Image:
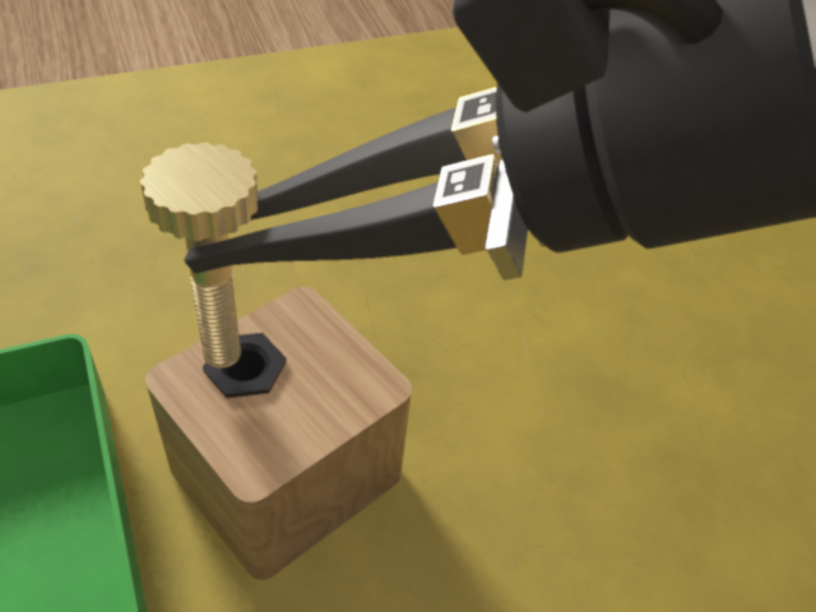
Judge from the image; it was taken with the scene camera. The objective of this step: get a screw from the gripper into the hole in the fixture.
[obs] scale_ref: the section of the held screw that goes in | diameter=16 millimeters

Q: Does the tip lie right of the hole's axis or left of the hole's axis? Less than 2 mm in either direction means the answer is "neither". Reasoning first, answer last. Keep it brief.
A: Tip at (221, 353), hole at (244, 362)
Gap along the axis ≈ 10.9 mm
Pushed straight in, it lands at (224, 369)
Its miss has a component of 21.2 px left
Scale that way ≈ 2.37 px/mm
Offset = 21.2 / 2.37 = 8.9 mm
Answer: left
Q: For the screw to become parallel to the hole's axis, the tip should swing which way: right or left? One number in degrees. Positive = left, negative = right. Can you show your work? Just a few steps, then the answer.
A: Tip at (221, 353)
50 mm back along its center line: (211, 269)
If it were straight, that would be at (209, 272)
The difference has a component of 2.3 px right
At about 2.72 px/mm, that's 2.3 / 2.72 = 0.8 mm
Its back end leans asin(0.8 / 50) = 1° that way, so its tip points left
Answer: -1
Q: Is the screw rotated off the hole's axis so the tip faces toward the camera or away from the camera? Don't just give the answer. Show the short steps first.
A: Tip at (221, 353)
50 mm back along its center line: (211, 269)
If it were straight, that would be at (209, 272)
The difference has a component of 2.9 px away from the camera
At about 1.92 px/mm, that's 2.9 / 1.92 = 1.5 mm
Its back end leans asin(1.5 / 50) = 2° that way, so its tip points toward the camera
Answer: toward
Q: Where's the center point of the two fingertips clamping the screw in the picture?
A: (199, 239)
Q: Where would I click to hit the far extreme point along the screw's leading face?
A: (220, 341)
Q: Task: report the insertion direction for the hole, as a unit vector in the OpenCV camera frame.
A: [-0.07, 0.65, 0.75]
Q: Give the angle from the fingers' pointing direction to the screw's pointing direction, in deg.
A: 60°
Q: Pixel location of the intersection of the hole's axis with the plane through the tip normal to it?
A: (242, 346)
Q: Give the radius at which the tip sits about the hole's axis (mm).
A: 9.2 mm
